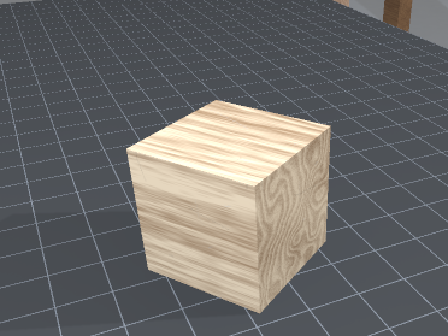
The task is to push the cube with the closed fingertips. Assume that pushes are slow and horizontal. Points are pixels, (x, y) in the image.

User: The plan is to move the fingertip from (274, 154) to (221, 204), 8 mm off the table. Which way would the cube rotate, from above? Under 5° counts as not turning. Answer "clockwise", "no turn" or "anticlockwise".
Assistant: anticlockwise
